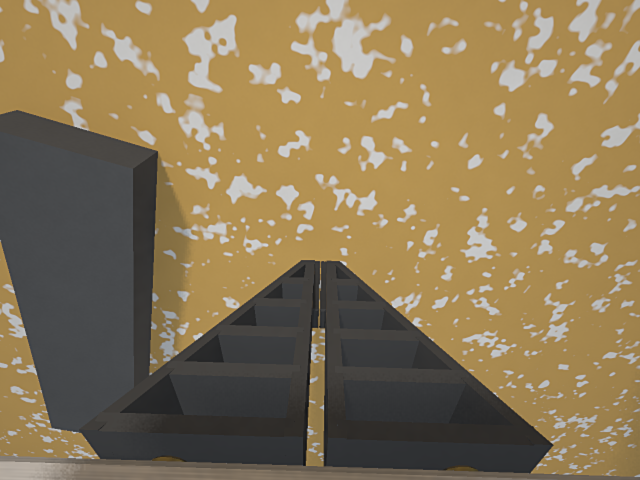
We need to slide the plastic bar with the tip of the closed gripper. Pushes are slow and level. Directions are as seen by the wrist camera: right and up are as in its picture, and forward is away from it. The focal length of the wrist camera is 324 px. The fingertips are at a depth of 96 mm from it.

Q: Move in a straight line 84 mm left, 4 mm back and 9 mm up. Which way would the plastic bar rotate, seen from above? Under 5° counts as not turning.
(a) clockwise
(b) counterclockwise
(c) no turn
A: b

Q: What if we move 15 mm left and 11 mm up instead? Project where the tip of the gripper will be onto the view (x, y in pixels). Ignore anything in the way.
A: (271, 233)
